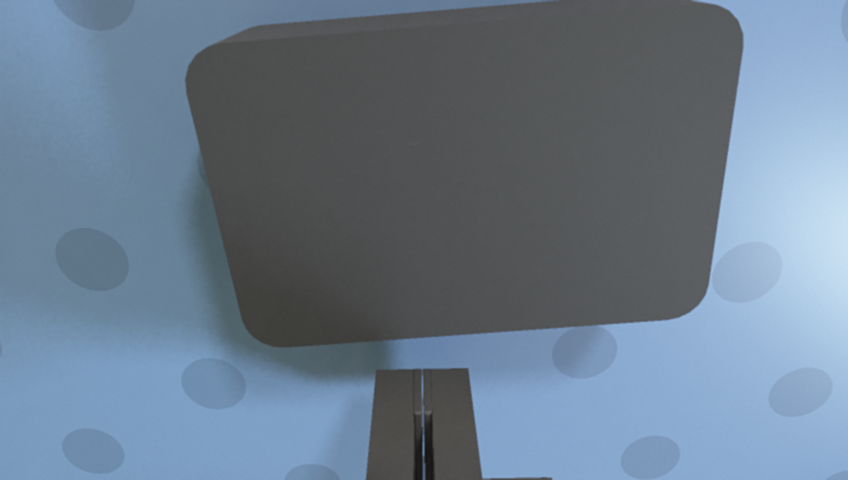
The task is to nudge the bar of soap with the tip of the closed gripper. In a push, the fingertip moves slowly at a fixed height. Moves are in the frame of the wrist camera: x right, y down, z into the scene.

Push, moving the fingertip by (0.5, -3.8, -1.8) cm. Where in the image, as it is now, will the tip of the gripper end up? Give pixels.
(446, 240)

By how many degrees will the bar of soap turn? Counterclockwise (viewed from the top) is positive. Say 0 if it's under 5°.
0

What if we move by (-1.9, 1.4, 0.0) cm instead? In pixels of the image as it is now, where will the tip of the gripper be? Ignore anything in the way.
(340, 469)
